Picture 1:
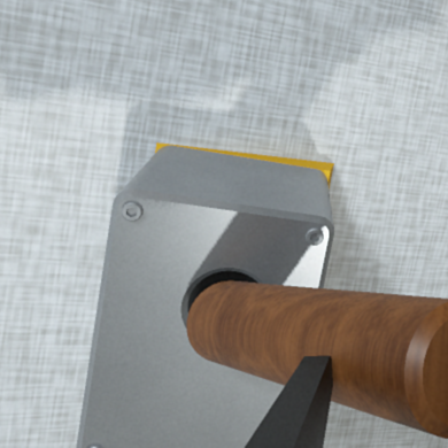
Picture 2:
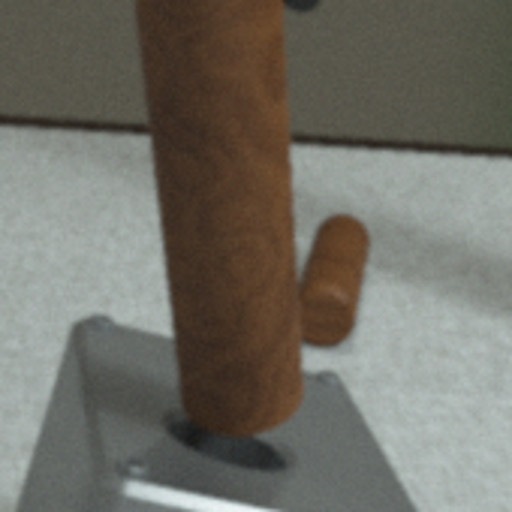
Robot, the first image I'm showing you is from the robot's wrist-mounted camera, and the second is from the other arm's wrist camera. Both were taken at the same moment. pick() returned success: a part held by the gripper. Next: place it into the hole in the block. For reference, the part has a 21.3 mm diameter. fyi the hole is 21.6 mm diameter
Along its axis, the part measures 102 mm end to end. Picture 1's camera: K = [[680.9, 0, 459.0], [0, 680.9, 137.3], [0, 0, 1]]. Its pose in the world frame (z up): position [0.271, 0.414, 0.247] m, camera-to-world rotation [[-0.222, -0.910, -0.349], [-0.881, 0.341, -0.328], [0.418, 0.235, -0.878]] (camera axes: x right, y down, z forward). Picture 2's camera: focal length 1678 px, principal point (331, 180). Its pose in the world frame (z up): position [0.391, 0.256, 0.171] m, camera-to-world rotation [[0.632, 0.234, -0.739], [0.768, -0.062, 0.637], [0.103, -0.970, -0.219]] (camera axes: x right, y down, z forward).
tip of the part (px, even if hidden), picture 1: (224, 320)
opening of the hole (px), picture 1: (227, 308)
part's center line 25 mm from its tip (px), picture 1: (262, 328)
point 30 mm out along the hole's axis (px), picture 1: (214, 363)
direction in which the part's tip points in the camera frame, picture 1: [-0.64, 0.13, 0.76]
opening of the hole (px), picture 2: (229, 439)
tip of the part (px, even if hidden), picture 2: (242, 399)
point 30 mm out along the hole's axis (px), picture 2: (281, 279)
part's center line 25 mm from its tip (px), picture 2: (233, 290)
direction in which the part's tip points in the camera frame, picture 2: [0.03, 0.80, 0.60]
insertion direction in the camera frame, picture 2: [-0.31, 0.94, 0.17]
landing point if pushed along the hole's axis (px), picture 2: (229, 439)
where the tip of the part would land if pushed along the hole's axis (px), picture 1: (227, 308)

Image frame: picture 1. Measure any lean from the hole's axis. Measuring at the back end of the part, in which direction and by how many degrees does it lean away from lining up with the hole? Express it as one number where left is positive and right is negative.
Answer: -21.8°

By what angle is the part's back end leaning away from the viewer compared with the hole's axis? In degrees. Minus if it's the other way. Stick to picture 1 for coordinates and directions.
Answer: -25.4

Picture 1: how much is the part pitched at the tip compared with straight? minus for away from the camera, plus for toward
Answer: -25.4°

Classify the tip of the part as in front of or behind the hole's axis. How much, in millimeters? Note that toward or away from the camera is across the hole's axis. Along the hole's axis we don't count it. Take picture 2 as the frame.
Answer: 0.0 mm
